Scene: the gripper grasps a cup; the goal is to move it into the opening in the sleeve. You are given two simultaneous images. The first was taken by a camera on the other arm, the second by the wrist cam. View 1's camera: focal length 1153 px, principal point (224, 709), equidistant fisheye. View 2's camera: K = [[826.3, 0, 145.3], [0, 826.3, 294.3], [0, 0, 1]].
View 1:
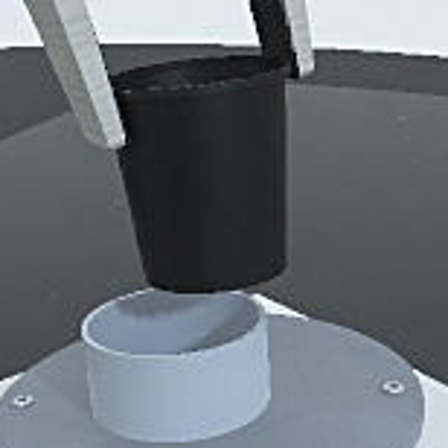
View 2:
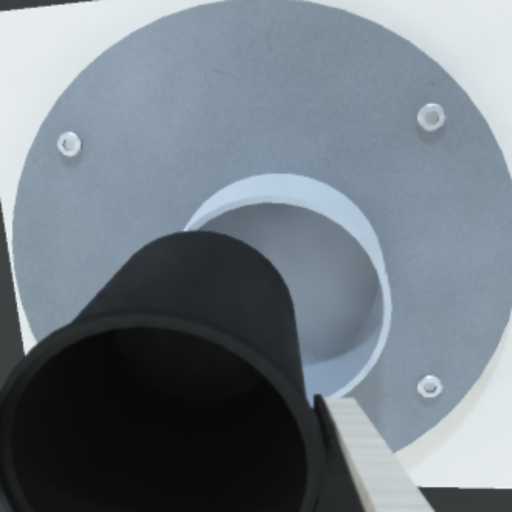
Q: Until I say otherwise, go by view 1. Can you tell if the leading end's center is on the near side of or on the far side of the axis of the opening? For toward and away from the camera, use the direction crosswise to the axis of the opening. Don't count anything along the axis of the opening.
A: far side

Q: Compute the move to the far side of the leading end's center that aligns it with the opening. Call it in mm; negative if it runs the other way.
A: -4.6

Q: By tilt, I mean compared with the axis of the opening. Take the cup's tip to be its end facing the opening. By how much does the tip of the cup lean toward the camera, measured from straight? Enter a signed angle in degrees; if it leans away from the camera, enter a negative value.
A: 2°
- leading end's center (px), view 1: (216, 269)
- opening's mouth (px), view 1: (173, 318)
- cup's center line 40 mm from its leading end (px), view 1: (197, 110)
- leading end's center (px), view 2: (199, 320)
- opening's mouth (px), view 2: (270, 310)
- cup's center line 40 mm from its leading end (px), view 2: (163, 434)
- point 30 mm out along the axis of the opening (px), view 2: (258, 374)
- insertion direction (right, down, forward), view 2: [0.20, -0.32, 0.93]
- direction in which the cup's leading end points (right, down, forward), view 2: [0.18, -0.37, 0.91]
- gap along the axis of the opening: 10.3 mm
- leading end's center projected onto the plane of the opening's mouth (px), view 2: (207, 302)
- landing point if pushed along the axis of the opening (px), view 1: (219, 307)

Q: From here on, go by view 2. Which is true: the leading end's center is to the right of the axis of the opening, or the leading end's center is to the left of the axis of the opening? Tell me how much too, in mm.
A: left, 12.1 mm
